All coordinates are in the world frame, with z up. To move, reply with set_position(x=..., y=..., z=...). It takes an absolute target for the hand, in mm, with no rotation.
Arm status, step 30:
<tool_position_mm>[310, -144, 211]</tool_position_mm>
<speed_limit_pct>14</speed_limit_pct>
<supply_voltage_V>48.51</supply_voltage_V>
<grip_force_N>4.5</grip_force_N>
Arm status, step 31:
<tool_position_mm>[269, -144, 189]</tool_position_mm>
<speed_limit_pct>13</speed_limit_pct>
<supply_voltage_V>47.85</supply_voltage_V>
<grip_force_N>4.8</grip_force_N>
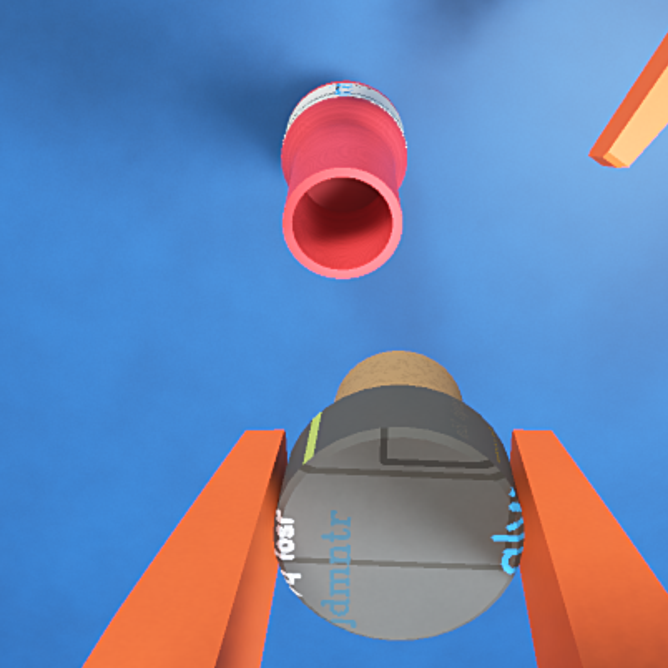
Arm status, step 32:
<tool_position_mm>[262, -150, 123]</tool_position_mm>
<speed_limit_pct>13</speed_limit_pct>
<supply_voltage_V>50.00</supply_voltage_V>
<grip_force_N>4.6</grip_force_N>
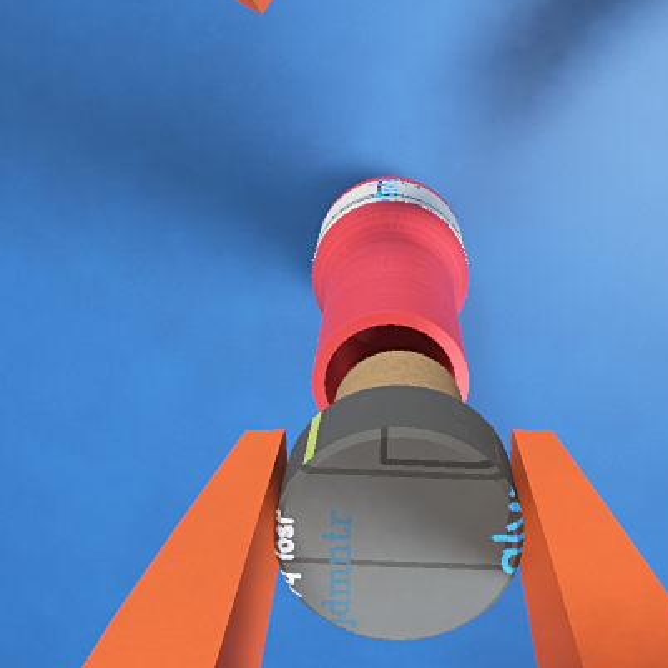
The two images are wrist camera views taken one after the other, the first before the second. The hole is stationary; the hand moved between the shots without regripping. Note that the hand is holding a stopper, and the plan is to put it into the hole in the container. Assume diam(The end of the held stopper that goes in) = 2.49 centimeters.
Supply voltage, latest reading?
50.00 V
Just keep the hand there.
set_position(x=262, y=-150, z=123)
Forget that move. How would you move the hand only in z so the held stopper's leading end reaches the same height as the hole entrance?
set_position(x=262, y=-150, z=112)
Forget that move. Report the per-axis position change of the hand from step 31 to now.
[-7, -6, -66]
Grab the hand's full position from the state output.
[262, -150, 123]
